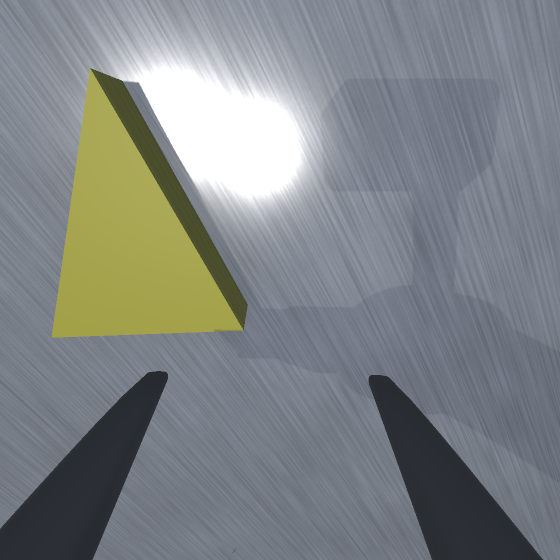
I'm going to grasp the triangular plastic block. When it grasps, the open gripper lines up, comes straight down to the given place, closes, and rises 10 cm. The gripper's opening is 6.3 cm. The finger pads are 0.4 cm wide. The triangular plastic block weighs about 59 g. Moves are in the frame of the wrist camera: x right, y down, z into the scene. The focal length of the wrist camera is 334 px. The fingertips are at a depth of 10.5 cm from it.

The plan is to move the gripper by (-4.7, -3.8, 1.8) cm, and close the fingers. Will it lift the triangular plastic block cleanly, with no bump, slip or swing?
Yes

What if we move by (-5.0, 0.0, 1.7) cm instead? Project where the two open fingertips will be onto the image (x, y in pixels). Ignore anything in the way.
(44, 362) and (219, 365)

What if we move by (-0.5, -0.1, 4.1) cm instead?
(187, 346) and (331, 349)

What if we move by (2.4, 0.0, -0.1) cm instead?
(243, 376) and (444, 380)

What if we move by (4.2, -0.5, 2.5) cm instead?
(299, 344) and (460, 347)

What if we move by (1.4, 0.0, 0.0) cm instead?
(212, 375) and (411, 379)

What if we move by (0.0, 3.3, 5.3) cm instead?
(205, 413) and (338, 414)
